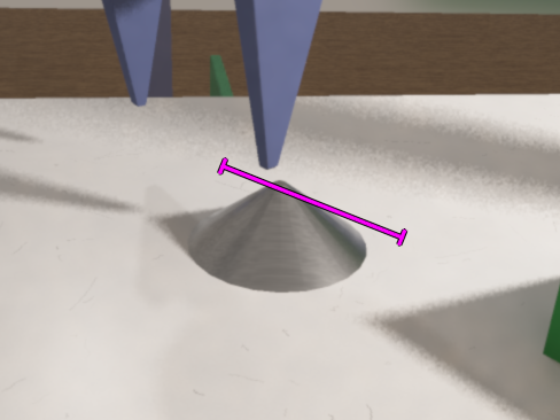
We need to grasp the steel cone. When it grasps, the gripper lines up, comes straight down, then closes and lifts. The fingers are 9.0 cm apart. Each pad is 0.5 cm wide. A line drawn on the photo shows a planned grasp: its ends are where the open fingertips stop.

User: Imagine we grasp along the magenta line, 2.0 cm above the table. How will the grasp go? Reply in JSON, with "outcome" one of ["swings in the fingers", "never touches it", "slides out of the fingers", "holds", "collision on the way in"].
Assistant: {"outcome": "slides out of the fingers"}
